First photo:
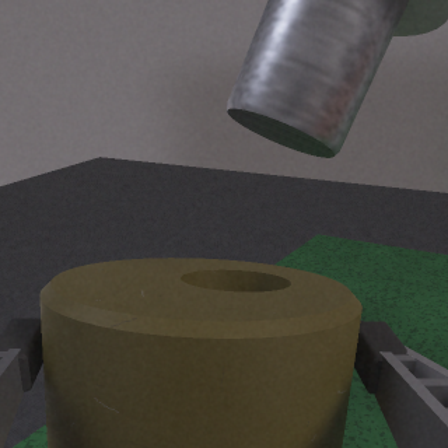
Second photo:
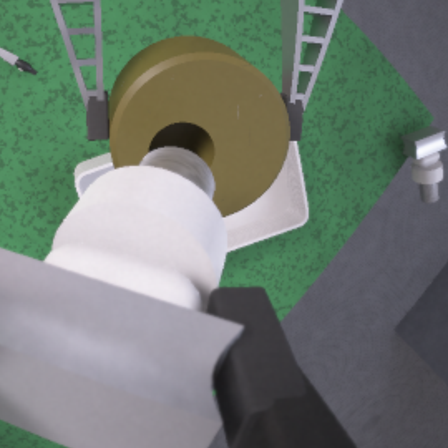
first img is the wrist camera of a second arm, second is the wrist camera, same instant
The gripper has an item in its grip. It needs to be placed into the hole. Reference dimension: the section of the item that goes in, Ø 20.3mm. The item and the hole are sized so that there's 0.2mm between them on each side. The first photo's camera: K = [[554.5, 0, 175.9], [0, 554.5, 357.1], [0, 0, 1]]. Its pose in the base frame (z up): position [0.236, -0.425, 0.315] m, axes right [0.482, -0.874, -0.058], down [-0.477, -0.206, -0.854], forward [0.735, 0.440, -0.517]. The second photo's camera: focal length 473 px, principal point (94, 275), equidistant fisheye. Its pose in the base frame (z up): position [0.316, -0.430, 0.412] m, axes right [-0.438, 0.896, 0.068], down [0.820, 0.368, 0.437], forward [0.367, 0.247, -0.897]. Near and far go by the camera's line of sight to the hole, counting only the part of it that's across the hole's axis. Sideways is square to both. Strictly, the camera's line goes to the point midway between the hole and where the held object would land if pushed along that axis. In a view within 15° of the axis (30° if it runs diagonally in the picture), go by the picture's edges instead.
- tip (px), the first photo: (280, 134)
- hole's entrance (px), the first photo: (235, 279)
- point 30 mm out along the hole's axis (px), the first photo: (247, 104)
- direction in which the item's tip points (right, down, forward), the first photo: [-0.38, 0.89, 0.25]
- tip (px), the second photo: (175, 181)
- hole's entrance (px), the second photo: (181, 153)
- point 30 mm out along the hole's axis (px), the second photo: (199, 201)
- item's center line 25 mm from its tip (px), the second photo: (149, 237)
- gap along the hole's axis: 25.3 mm
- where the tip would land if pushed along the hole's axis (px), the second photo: (164, 143)
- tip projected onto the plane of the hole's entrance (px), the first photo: (267, 284)
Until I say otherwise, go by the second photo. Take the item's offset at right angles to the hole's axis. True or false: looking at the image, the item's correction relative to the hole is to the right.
True
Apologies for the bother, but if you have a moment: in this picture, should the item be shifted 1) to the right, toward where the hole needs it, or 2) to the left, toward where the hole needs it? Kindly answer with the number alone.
1
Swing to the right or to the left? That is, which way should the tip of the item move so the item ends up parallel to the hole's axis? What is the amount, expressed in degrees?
21 deg left
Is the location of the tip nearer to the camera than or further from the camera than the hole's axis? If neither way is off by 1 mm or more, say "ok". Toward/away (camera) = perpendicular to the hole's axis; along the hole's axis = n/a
nearer
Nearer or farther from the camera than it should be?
nearer
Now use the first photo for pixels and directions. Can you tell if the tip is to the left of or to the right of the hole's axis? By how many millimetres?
5.9 mm right
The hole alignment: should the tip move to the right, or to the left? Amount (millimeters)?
5.9 mm left
